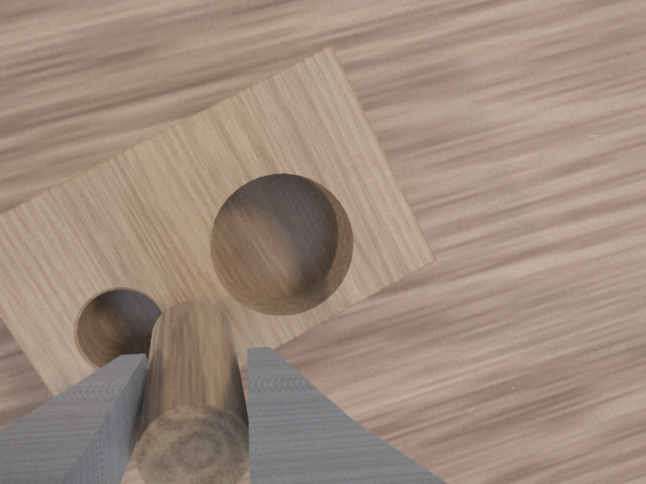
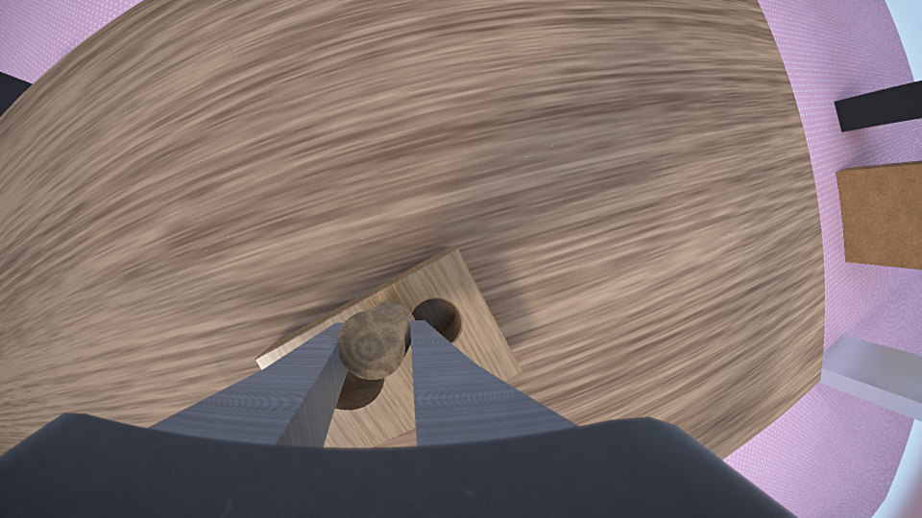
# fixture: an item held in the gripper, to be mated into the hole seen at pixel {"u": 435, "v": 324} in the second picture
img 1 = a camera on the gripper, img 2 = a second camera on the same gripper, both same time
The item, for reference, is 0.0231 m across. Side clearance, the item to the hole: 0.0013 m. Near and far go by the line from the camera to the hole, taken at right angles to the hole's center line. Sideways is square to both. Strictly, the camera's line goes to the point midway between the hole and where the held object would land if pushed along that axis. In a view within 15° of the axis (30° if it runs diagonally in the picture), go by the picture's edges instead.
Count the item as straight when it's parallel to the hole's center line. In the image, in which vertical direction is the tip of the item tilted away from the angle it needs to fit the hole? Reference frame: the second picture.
Down

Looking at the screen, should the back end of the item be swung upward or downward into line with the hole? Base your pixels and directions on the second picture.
downward

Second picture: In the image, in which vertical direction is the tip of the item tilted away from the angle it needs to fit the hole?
Down

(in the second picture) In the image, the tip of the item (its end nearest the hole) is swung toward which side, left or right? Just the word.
right

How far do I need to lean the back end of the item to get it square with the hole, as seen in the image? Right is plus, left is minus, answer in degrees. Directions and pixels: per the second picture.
4°

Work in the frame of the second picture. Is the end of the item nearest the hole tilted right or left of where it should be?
right

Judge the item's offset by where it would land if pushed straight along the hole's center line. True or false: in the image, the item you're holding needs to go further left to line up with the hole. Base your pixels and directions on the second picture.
False

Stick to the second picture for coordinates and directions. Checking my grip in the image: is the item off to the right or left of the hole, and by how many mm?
Left, 21 mm
